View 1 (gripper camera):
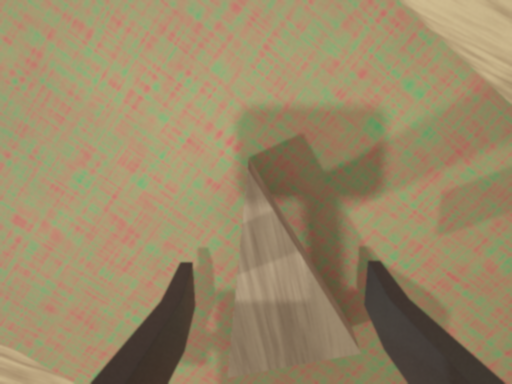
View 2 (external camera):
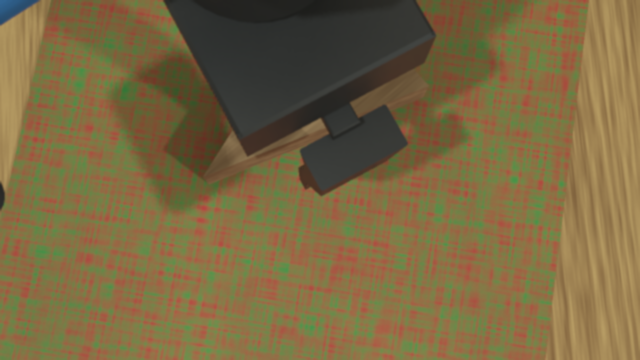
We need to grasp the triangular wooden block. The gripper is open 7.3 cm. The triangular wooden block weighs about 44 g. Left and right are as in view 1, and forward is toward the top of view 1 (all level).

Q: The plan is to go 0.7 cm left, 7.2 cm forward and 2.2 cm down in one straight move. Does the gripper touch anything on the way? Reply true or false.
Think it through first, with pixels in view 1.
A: Path of the gripper's tip: [280, 284] to [262, 105]
Height above the table: 3.5 cm to 1.2 cm
Nothing is in the way.
Answer: false
